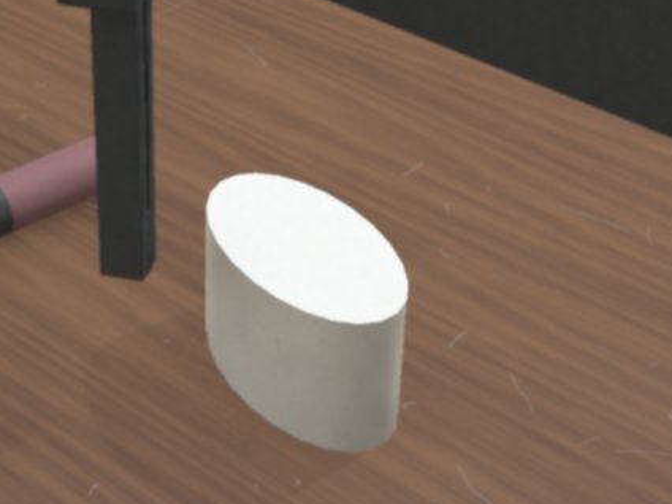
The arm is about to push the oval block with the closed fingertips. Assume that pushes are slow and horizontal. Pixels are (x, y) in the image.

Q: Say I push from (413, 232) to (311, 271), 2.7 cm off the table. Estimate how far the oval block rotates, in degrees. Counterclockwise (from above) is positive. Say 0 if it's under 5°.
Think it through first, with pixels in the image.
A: In the image, it goes mostly left.
The center of mass is at (301, 306). Projected to the push's height, it's at (302, 274).
The push's line passes through the center of mass.
Pushing left, through the center of mass, slides it with almost no turn.
Answer: 0
